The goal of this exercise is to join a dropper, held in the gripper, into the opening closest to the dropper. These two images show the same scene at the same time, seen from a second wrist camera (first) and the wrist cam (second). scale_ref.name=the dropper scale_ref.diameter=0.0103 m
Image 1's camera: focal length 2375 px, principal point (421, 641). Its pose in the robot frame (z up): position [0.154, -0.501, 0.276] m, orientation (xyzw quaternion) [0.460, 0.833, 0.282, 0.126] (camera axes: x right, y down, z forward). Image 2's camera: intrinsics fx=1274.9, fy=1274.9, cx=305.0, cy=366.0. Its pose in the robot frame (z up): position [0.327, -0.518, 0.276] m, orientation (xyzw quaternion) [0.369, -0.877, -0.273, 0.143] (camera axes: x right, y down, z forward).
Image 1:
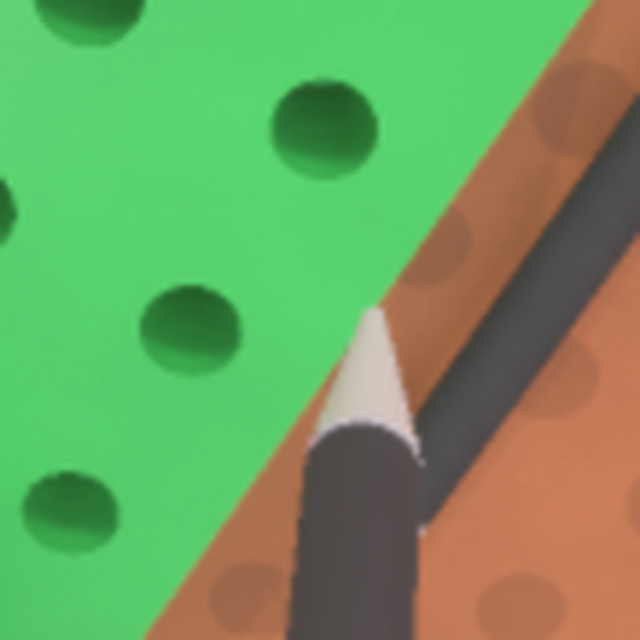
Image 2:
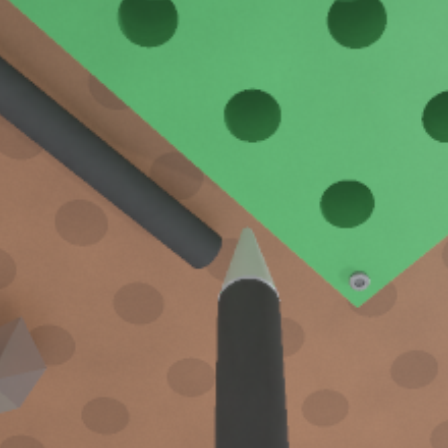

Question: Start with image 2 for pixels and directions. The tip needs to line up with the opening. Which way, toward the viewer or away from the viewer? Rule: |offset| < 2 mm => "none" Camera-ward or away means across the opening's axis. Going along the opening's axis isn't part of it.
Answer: toward

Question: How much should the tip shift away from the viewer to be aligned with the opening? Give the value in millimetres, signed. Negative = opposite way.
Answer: -3.7
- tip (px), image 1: (373, 316)
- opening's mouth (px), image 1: (324, 130)

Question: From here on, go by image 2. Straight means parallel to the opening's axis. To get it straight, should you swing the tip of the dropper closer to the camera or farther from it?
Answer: closer

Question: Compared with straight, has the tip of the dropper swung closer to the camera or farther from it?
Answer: farther
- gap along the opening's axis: 42.0 mm
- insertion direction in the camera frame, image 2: [-0.05, -0.58, 0.81]
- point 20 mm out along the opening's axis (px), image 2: (254, 159)
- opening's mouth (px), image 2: (252, 116)
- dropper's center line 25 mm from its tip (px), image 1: (363, 455)
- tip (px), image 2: (247, 232)

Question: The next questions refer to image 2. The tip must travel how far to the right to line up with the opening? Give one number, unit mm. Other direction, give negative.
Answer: 1.7

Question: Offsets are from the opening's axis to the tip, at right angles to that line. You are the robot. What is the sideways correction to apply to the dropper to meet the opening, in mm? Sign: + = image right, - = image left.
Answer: +1.7 mm
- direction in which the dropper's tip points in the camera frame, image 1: [0.02, -0.60, 0.80]
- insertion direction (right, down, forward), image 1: [-0.05, -0.58, 0.81]
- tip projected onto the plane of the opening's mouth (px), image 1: (360, 136)
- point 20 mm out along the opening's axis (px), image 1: (327, 209)
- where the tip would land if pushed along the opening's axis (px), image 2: (244, 132)
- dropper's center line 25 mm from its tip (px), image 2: (248, 298)
